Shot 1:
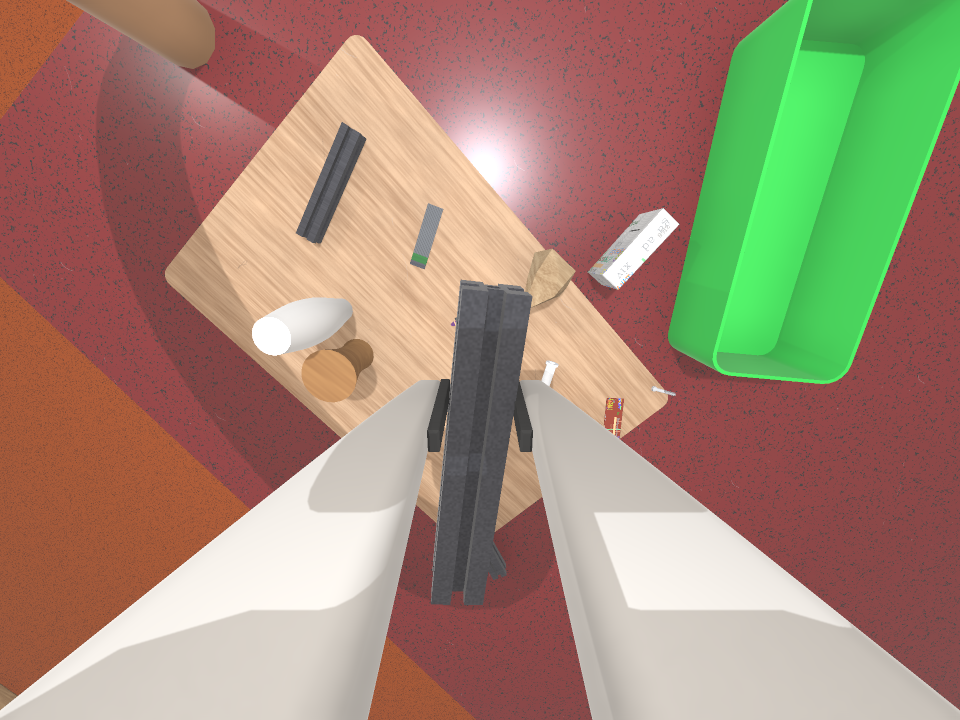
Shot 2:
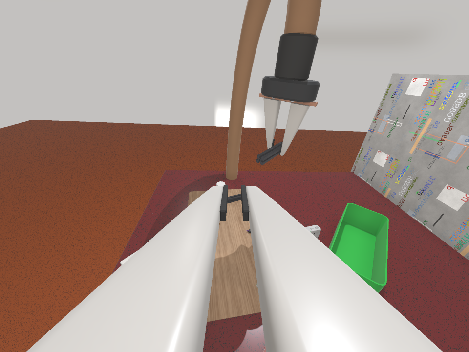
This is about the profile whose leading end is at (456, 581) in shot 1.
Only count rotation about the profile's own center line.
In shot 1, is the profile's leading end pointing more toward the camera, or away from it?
away
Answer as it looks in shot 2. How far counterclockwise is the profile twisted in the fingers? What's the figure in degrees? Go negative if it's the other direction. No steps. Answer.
-5
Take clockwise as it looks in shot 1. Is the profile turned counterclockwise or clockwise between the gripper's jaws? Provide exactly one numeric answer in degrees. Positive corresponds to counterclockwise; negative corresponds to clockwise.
5
